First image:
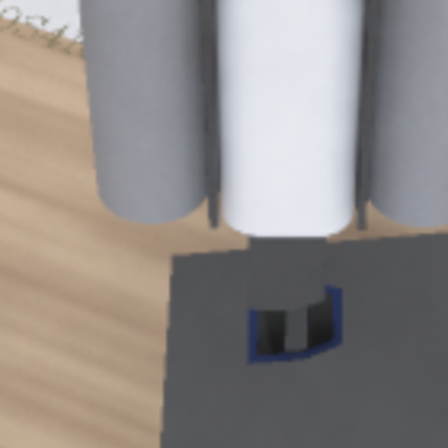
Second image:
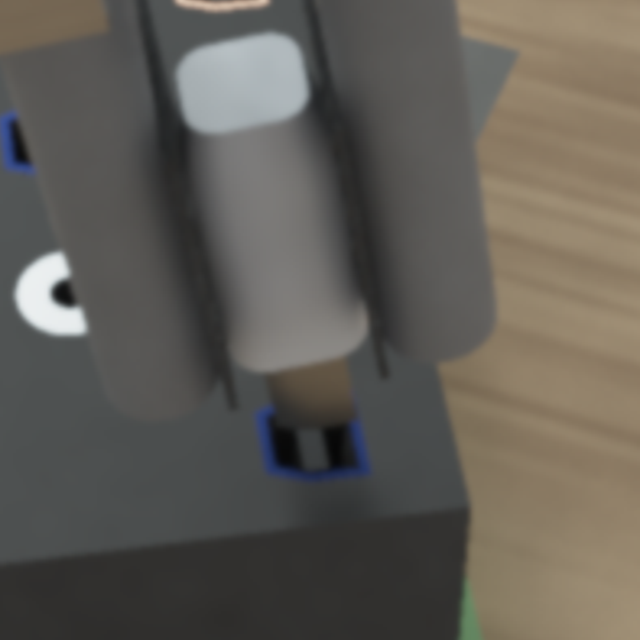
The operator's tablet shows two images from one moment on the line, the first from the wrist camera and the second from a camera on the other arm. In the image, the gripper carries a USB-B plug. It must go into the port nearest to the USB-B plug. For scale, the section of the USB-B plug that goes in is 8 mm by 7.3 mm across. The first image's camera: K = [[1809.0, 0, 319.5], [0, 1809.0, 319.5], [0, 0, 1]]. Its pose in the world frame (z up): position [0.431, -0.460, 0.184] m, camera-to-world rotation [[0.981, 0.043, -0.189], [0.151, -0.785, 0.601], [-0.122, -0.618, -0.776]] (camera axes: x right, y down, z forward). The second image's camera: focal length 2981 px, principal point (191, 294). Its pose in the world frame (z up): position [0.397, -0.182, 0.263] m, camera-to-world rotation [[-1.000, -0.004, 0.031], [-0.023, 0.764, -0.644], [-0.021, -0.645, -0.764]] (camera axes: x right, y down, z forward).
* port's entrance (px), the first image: (295, 320)
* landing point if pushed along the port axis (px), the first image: (295, 320)
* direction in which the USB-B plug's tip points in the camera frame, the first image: [-0.02, 0.65, 0.76]
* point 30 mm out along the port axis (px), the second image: (314, 223)
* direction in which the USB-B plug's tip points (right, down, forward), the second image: [0.16, 0.60, 0.79]
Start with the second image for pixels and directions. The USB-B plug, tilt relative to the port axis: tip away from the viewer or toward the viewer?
away
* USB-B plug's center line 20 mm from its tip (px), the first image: (288, 132)
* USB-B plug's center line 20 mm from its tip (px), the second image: (282, 262)
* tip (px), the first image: (286, 280)
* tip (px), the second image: (311, 395)
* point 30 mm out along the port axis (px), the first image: (249, 108)
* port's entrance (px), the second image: (311, 437)
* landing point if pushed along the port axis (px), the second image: (311, 436)
